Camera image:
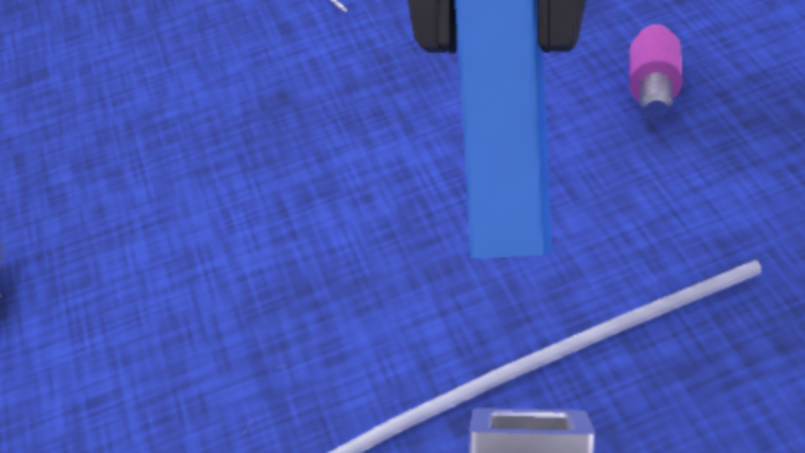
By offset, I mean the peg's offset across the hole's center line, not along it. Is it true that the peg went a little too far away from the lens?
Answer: Yes
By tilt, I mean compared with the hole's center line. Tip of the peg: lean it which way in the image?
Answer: Left
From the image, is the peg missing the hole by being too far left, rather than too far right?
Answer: Yes
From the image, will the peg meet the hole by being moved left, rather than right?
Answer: No
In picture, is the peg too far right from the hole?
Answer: No
